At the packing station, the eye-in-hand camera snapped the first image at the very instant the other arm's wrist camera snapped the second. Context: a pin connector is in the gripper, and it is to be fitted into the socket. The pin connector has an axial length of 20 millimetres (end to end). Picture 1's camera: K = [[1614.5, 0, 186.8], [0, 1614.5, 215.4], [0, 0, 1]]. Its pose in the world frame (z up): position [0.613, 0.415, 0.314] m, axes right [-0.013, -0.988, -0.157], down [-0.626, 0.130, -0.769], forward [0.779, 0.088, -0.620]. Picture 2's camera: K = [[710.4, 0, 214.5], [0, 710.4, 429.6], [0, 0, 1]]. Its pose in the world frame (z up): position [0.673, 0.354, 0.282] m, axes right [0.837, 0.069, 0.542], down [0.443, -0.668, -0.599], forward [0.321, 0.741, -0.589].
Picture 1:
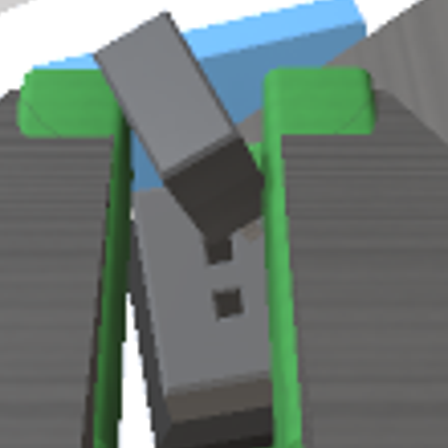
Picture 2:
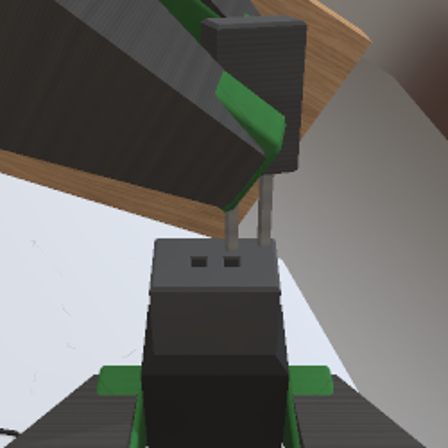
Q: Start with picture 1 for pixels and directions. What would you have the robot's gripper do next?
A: Tilt the pin connector's rear end 10° right, pivoting on its leading end. Twist it 18° clockwise, as seen from its rear end. Move the pin connector 1.2 mm left and 3.4 mm closer to the camera. Then push it straight in.

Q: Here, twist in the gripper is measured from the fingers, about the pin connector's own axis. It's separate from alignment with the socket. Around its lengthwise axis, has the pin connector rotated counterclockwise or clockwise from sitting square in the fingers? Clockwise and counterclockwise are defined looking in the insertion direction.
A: Counterclockwise
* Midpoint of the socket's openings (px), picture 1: [225, 276]
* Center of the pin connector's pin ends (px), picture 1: [238, 208]
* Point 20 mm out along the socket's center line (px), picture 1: [212, 164]
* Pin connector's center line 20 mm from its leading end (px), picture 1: [164, 92]
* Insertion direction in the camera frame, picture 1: [0.05, 0.32, 0.95]
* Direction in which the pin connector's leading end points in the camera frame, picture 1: [0.22, 0.28, 0.93]
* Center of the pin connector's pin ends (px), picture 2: [247, 247]
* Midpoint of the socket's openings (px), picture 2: [215, 261]
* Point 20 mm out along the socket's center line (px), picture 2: [215, 60]
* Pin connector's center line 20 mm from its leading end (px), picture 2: [253, 21]
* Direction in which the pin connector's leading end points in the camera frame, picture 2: [0.00, 0.80, 0.60]
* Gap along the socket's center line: 2.7 mm
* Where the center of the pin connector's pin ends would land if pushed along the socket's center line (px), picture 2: [246, 269]
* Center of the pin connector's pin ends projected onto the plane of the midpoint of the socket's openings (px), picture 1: [239, 222]
